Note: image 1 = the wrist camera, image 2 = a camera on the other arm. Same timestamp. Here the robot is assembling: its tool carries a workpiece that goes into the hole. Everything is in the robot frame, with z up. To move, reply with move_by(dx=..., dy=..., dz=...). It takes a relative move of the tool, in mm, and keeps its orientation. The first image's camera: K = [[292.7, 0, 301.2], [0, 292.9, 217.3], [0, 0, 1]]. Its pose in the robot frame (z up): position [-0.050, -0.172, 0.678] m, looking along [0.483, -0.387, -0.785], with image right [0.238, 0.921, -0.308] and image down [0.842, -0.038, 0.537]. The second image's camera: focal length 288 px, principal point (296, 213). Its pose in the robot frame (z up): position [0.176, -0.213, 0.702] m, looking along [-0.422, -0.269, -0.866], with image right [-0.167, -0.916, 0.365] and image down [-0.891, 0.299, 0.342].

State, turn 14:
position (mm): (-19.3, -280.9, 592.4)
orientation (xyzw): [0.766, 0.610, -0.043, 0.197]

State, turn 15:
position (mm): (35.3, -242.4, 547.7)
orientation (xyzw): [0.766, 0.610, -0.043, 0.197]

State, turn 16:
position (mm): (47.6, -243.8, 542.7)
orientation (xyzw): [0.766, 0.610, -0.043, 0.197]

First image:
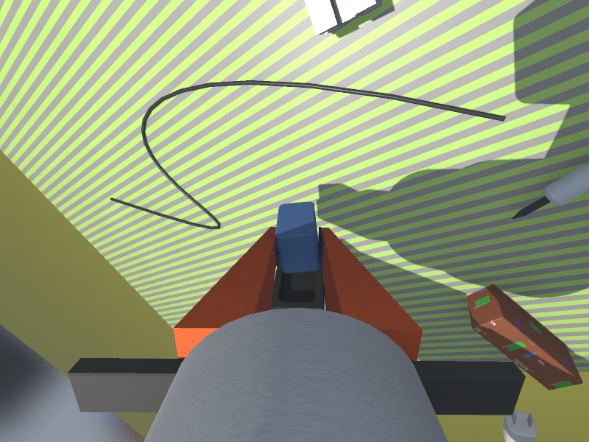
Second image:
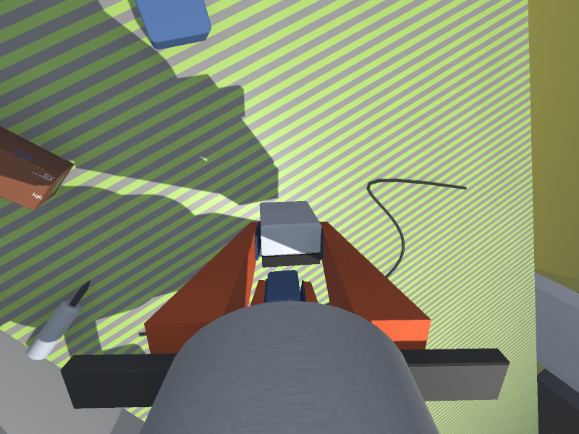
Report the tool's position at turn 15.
(35.3, -242.4, 547.7)
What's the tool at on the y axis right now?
-243.8
